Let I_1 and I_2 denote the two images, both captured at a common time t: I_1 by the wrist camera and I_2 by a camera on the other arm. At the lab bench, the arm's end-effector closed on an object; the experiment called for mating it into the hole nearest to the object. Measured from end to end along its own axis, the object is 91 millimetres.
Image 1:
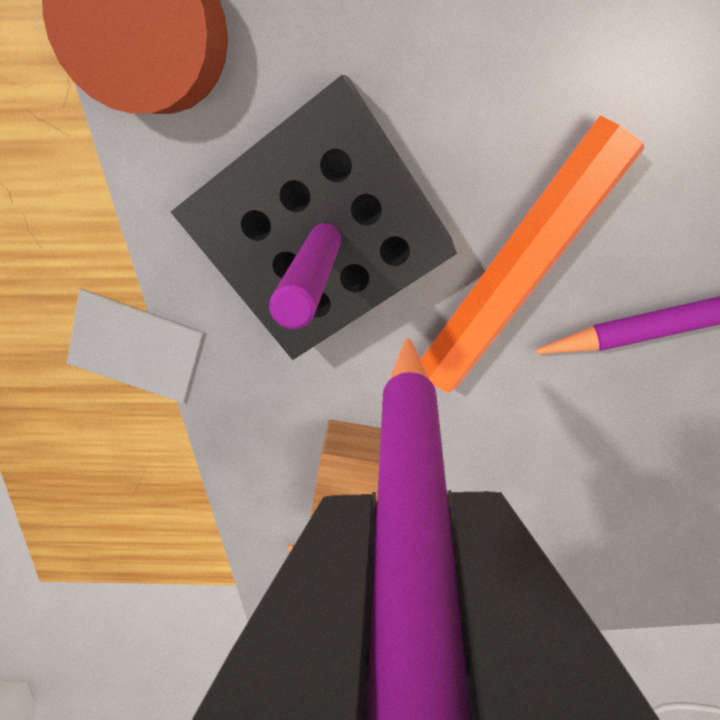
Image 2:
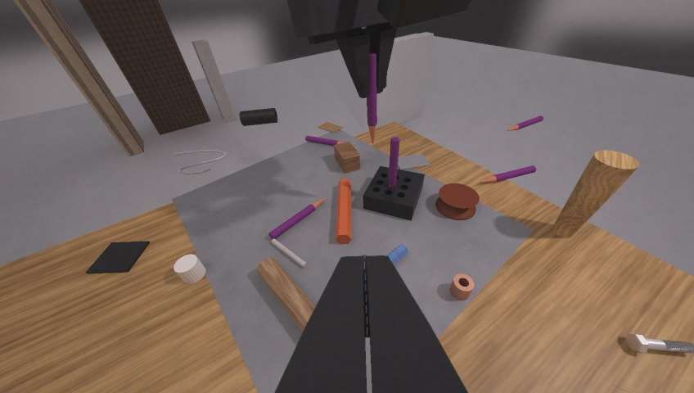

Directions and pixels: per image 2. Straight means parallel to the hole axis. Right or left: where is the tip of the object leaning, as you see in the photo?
right
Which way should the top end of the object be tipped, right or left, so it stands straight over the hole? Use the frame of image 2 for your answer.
It should be tipped right.
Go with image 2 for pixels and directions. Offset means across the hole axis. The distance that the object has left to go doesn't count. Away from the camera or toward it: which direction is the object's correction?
Toward the camera.
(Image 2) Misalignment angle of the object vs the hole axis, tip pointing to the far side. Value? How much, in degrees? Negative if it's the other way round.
-2
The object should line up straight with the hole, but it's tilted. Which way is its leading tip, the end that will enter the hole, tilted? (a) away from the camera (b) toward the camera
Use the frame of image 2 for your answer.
b
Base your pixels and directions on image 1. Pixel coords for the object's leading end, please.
(408, 342)
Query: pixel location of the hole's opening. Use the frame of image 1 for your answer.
(394, 251)
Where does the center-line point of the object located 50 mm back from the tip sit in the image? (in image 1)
(411, 483)
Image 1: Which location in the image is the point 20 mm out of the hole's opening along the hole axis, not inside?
(394, 267)
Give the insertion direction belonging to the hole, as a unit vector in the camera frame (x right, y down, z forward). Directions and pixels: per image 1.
[0.04, -0.43, 0.90]
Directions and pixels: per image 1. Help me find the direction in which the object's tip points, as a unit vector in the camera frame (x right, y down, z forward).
[0.04, -0.48, 0.88]
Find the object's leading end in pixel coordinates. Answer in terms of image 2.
(372, 143)
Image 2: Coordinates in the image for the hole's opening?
(376, 189)
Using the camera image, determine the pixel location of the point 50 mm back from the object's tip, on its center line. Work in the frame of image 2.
(371, 99)
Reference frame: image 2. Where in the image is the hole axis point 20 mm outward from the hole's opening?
(376, 177)
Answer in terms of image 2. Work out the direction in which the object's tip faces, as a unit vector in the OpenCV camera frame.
[0.09, 0.77, 0.63]
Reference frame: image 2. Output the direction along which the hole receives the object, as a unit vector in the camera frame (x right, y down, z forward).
[0.06, 0.75, 0.66]
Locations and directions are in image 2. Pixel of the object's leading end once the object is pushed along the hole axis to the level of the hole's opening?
(372, 189)
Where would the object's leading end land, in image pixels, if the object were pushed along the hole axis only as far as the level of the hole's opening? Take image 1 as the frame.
(405, 261)
